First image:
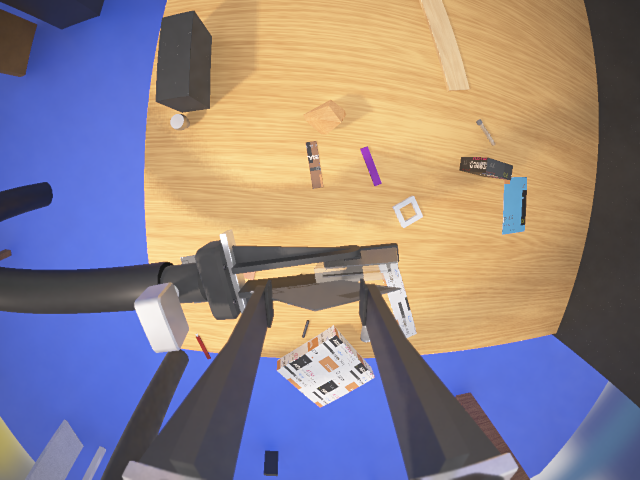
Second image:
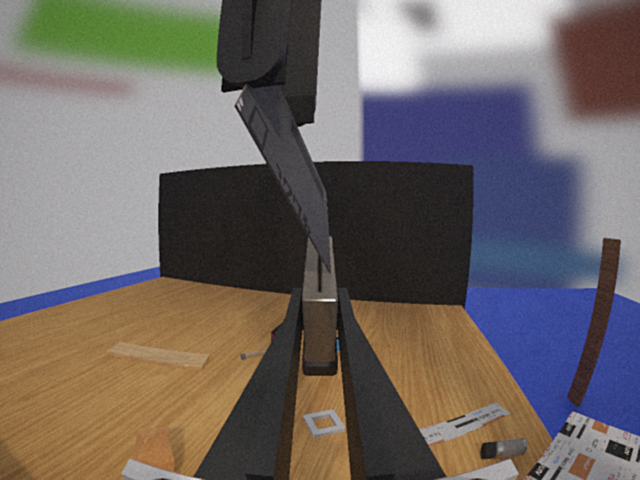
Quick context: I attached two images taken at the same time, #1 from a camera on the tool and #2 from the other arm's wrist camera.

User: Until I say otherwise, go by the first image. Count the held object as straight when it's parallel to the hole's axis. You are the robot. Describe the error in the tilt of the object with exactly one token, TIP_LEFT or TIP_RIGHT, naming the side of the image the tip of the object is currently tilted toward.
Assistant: TIP_RIGHT
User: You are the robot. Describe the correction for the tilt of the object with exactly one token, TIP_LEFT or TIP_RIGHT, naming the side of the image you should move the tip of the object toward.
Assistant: TIP_LEFT
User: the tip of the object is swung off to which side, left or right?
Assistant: right
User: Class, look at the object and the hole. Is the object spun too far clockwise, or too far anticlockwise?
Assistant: clockwise
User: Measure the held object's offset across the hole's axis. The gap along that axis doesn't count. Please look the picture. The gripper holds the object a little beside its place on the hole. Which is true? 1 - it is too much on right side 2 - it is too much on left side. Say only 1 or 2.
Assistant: 1
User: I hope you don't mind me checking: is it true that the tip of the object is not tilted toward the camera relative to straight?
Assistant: Yes
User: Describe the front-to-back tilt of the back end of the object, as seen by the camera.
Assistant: Leaning toward the camera
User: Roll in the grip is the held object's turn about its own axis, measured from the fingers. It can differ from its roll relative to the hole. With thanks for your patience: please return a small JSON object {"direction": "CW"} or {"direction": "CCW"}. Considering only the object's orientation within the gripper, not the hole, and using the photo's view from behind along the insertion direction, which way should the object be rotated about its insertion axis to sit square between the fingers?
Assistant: {"direction": "CCW"}
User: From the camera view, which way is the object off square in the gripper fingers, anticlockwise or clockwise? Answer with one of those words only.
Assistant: clockwise
